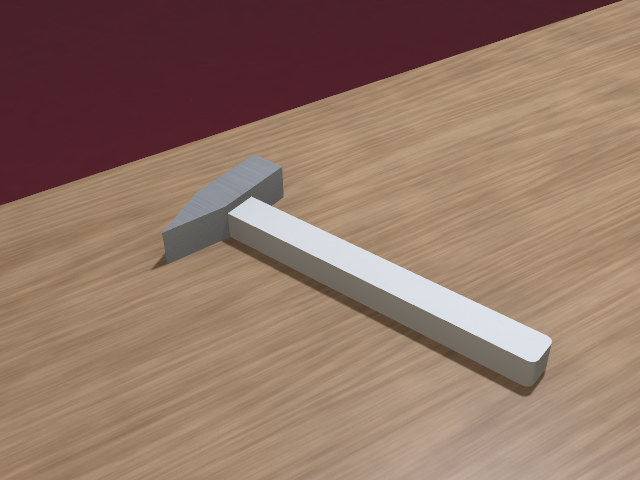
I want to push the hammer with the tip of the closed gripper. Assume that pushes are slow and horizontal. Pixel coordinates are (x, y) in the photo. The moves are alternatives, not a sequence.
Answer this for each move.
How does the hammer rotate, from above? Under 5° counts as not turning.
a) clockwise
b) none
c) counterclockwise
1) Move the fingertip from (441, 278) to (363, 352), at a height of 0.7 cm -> a
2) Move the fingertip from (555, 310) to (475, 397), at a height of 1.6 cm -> a
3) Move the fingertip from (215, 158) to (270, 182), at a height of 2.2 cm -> a
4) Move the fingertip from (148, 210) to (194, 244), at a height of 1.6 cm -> c
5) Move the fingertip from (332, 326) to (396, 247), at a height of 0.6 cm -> c
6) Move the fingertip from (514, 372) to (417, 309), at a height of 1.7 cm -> b
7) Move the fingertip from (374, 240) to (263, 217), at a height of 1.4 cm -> a
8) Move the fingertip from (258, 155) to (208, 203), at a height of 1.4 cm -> b
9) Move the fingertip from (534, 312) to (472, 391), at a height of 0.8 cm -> a
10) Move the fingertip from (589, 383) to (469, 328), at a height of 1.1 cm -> b
